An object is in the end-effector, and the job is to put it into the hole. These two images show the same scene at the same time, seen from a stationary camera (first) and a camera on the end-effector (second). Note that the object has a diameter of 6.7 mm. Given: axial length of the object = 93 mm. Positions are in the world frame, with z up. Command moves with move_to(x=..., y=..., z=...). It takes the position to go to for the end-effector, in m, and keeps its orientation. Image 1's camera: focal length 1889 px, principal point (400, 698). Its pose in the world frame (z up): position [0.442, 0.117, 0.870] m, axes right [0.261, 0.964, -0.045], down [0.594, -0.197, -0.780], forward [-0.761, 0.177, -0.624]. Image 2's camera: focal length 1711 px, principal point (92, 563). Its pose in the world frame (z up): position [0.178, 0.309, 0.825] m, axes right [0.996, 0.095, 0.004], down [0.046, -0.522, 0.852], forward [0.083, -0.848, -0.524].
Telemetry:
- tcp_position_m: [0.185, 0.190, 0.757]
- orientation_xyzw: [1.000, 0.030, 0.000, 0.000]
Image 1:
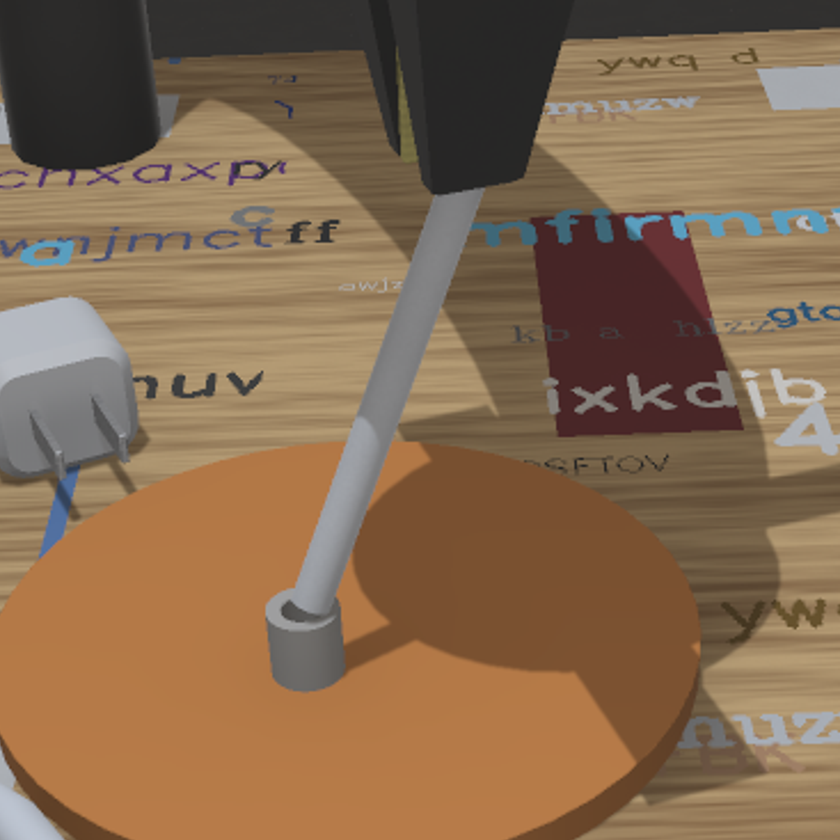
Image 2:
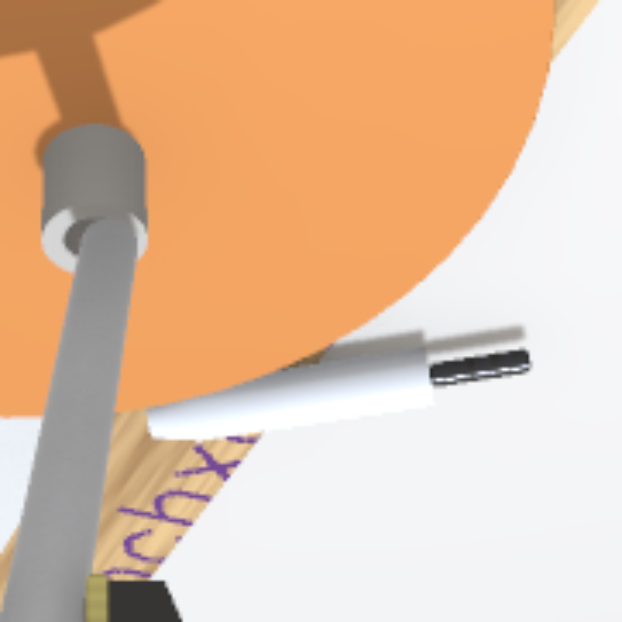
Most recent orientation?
[1.000, 0.030, 0.000, 0.000]

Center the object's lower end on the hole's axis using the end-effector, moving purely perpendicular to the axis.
move_to(x=0.183, y=0.189, z=0.757)
